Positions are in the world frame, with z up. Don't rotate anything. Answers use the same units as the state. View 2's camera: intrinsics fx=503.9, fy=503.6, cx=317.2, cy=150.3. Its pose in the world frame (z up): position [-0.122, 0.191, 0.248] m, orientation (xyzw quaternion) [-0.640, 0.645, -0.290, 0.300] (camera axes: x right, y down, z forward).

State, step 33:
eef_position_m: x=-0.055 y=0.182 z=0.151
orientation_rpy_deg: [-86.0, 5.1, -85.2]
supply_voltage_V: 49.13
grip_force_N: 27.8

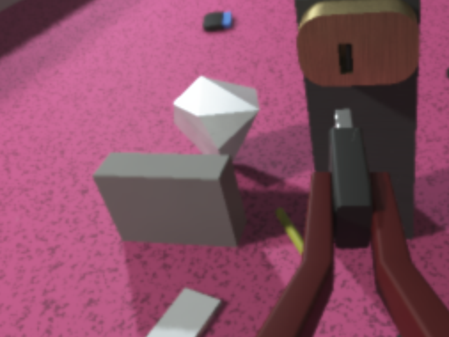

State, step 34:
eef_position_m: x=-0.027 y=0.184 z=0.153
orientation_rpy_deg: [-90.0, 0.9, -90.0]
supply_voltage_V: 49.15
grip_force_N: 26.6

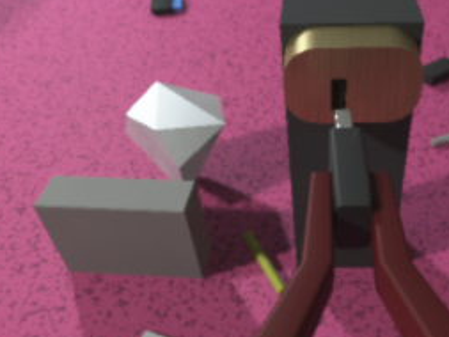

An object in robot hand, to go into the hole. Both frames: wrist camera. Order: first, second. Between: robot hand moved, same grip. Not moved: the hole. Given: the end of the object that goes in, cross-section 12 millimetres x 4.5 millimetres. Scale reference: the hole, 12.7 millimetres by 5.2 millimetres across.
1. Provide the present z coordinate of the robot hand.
0.153
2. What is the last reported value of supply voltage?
49.15 V
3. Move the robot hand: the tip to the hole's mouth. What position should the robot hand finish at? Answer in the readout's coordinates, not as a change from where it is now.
x=-0.011 y=0.185 z=0.154
